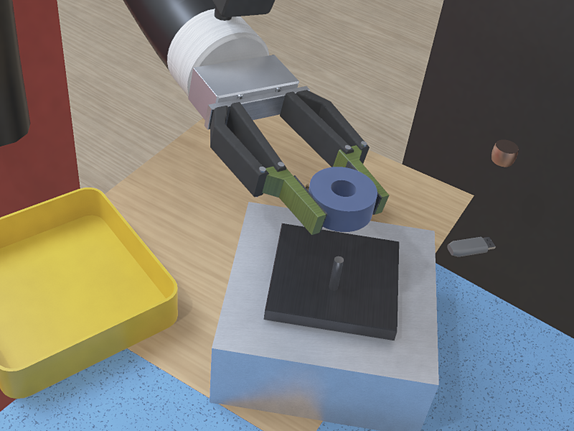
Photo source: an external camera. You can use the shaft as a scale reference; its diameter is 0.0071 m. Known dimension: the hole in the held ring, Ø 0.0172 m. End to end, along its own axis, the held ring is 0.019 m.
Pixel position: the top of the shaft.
(339, 259)

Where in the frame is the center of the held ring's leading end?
(339, 209)

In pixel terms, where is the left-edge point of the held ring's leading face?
(306, 202)

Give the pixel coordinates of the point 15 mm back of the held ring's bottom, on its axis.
(342, 192)

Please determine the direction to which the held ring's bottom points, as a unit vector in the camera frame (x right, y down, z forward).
[-0.11, 0.74, 0.67]

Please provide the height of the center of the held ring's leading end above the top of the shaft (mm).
55.2 mm

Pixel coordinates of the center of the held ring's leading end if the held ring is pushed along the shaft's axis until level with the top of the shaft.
(328, 264)

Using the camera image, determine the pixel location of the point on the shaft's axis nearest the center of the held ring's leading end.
(350, 204)

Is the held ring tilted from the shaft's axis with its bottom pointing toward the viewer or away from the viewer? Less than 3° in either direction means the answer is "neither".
neither

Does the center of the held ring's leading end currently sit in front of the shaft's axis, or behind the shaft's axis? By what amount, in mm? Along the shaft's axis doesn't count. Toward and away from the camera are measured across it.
in front, 7.0 mm

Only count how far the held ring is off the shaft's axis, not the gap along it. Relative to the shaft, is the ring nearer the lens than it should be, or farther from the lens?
Nearer

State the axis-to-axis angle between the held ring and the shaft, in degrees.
1°
